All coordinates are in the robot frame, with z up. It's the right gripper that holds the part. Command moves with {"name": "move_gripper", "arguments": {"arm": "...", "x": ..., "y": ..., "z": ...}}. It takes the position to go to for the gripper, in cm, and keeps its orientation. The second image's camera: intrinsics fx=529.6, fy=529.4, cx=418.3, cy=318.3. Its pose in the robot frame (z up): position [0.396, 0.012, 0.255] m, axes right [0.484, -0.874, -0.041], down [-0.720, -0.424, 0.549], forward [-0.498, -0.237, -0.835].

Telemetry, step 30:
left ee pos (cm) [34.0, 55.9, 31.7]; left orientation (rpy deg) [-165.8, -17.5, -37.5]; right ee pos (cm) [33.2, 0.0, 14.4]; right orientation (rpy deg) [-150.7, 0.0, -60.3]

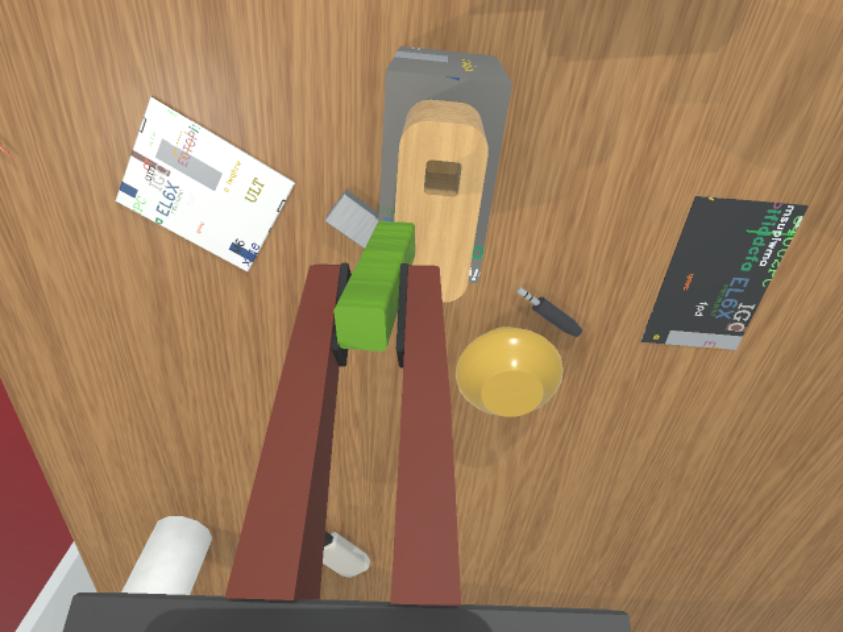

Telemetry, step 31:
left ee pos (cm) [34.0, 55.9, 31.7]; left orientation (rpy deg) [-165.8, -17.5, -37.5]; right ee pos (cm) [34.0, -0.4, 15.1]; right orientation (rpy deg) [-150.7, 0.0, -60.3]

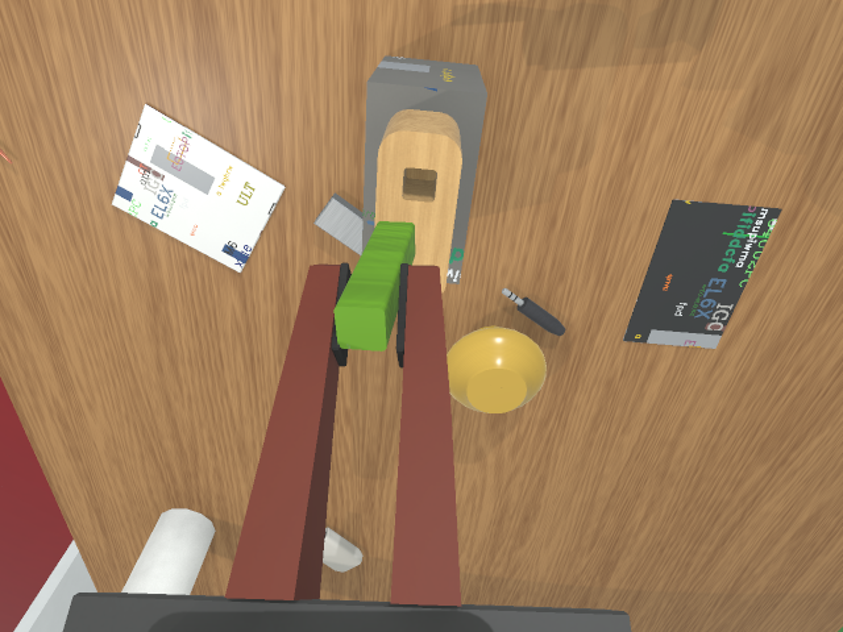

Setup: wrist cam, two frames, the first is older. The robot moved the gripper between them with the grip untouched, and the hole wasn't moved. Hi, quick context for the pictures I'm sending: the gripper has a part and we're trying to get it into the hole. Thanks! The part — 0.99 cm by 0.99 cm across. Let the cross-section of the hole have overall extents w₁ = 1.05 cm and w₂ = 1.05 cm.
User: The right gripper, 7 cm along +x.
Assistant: {"name": "move_gripper", "arguments": {"arm": "right", "x": 41.0, "y": -0.4, "z": 15.1}}
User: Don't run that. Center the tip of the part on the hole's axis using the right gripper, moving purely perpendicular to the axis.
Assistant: {"name": "move_gripper", "arguments": {"arm": "right", "x": 34.5, "y": -0.7, "z": 15.1}}
